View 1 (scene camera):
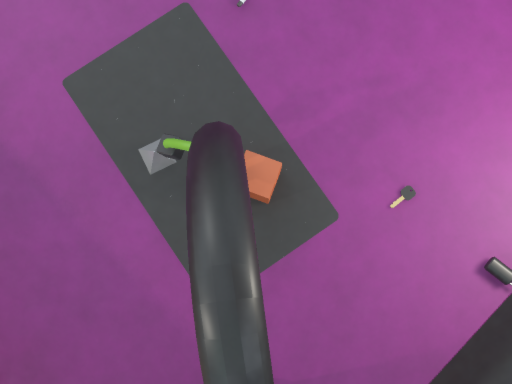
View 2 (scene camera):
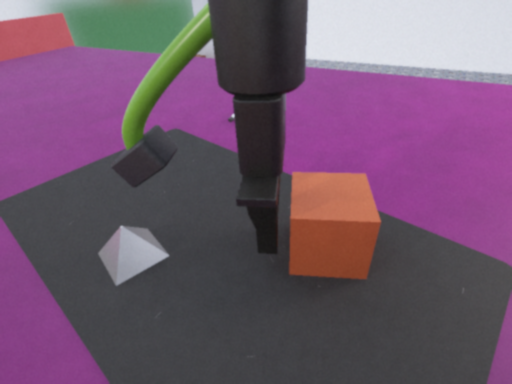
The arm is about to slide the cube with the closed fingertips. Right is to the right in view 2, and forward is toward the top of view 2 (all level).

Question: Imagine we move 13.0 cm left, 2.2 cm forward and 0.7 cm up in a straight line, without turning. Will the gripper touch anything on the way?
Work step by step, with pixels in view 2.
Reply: Path of the gripper's tip: (268, 247) to (124, 230)
Height above the table: 1.5 cm to 2.1 cm
After 10.4 cm, a finger hits the solid steel pyramid at (142, 238).
Answer: Yes
